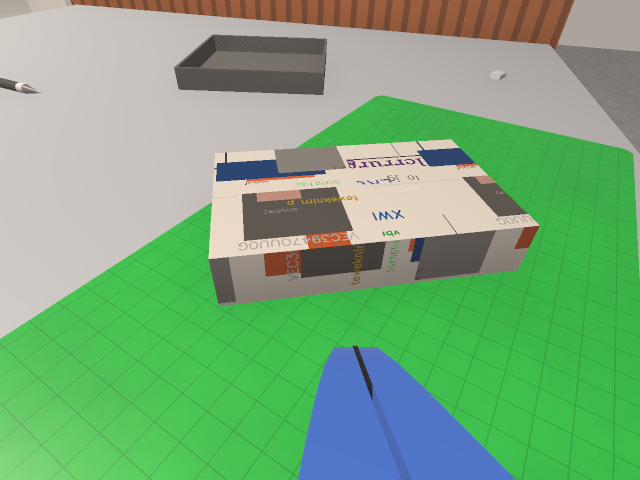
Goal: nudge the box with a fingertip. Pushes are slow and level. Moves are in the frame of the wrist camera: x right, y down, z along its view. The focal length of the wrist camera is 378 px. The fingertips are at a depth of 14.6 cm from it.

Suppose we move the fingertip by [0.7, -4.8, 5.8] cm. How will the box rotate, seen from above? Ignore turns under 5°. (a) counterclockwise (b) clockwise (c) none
c

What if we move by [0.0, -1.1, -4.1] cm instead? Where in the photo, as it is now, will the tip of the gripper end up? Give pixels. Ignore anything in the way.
[368, 364]
